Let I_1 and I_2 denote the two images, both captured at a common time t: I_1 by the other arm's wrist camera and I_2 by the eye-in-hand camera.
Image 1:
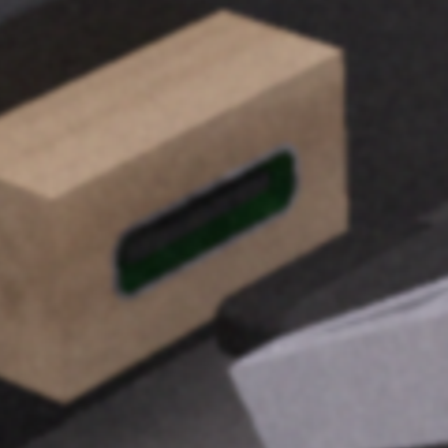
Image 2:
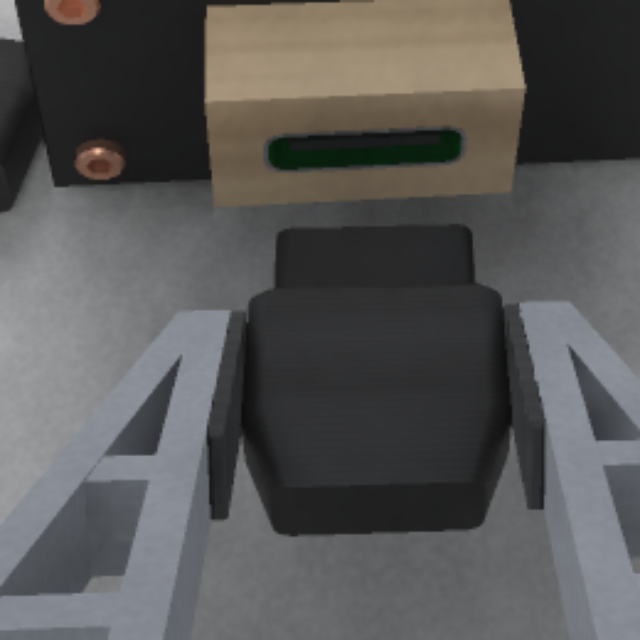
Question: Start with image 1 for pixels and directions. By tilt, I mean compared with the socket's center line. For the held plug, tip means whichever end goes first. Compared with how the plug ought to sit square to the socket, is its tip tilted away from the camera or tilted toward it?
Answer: Away from the camera
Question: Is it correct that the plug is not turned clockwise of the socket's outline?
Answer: Yes
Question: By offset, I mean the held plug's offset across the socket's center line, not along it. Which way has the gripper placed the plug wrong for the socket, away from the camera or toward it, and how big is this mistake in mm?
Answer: Away from the camera, 1 mm.
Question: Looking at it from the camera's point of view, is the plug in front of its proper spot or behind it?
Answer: behind
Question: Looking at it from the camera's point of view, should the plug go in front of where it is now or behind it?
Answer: front
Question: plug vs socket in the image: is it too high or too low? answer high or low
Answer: low
